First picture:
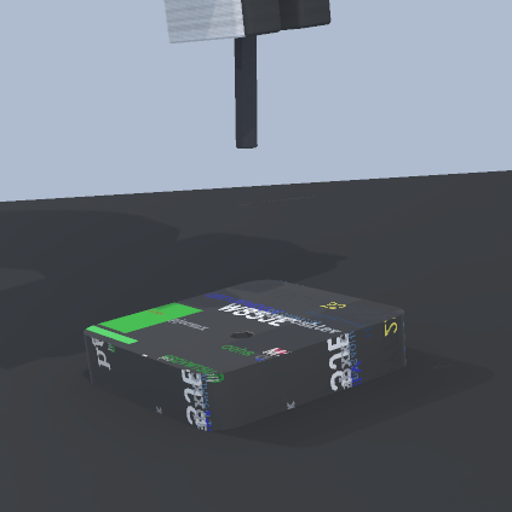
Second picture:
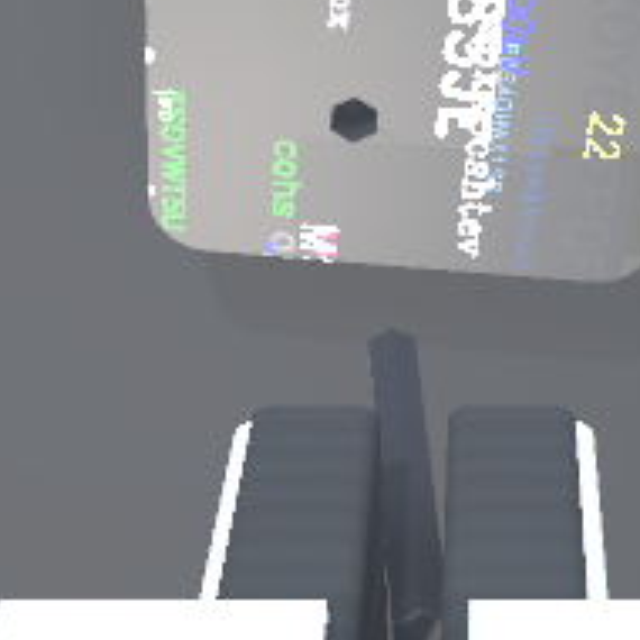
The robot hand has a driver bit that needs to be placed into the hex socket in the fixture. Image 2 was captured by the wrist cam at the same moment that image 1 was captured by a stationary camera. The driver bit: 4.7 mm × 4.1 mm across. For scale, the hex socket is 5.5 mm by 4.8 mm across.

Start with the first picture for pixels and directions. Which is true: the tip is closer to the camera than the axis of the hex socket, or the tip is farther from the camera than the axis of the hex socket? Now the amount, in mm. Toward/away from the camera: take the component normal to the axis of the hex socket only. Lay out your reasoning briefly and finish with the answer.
The first picture: tip at [246, 147], hex socket at [242, 335]
The second picture: tip at [391, 348], hex socket at [353, 120]
Let g be the gap along the axis, d the offset away from the first picture's camera, and s the offset to the right in the first picture
s ≈ 5.0 mm
In the first picture it looks 39.3 mm out along the axis: 0.96 g + 0.28 d = 39.3
In the second picture it looks 19.2 mm out along the axis: 0.5 g - 0.74 d + 0.45 s = 19.2
Solving: g = 39.8 mm, d = 4.0 mm
Answer: 4.0 mm farther
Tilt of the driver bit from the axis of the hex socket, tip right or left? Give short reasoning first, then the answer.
Tip at [246, 147]
20 mm back along its center line: [245, 49]
If it were straight, that would be at [237, 49]
The difference has a component of 8.2 px right
At about 4.85 px/mm, that's 8.2 / 4.85 = 1.7 mm
Its back end leans asin(1.7 / 20) = 5° that way, so its tip points left
Answer: left
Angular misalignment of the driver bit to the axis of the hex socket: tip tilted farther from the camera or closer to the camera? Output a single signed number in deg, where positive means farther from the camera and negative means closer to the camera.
-5
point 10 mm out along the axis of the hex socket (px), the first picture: [237, 291]
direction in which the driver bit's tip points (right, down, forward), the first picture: [0.02, 0.96, 0.29]
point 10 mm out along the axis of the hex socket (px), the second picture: [346, 168]
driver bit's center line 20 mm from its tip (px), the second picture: [408, 504]
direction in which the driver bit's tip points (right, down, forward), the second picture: [-0.11, -0.51, 0.85]
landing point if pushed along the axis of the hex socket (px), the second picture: [411, 123]
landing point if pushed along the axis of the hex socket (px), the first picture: [263, 327]
